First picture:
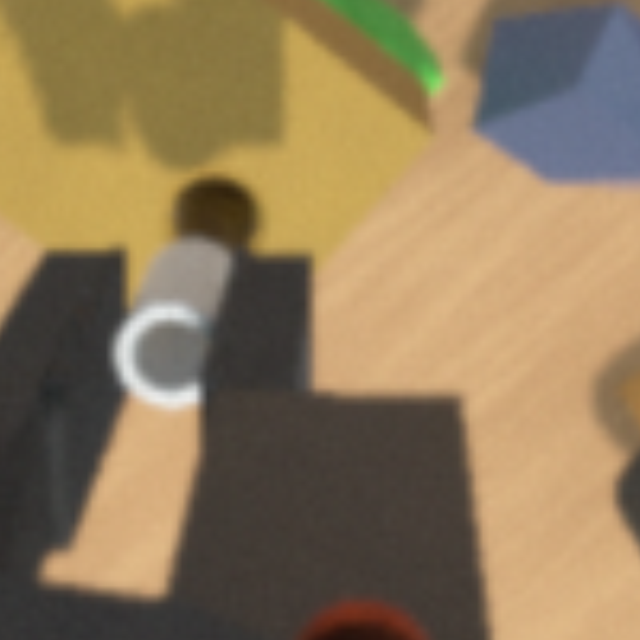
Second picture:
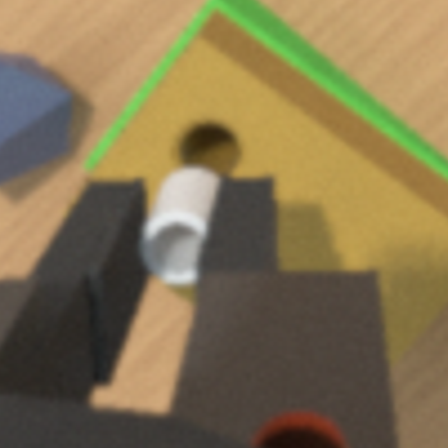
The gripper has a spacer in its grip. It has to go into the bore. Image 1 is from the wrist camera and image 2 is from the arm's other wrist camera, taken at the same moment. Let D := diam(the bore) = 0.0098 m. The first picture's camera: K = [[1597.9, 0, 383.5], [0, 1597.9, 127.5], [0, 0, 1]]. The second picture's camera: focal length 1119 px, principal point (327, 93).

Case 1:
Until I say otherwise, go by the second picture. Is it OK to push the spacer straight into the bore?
Yes. It's lined up and straight, so guide it straight in.
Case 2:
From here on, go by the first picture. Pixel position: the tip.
(193, 287)
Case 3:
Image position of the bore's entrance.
(214, 220)
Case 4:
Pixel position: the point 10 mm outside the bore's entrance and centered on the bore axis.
(205, 249)
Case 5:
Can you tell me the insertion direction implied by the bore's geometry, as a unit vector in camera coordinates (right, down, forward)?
[-0.01, -0.25, 0.97]
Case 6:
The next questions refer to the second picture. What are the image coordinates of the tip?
(193, 201)
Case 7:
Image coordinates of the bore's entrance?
(209, 154)
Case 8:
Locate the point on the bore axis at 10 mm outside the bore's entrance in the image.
(202, 174)
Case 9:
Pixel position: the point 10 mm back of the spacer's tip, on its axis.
(184, 227)
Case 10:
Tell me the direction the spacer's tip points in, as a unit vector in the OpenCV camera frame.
[0.00, -0.25, 0.97]
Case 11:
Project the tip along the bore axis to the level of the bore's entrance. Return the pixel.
(209, 155)
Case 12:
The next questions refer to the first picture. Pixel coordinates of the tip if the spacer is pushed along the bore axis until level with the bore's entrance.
(214, 219)
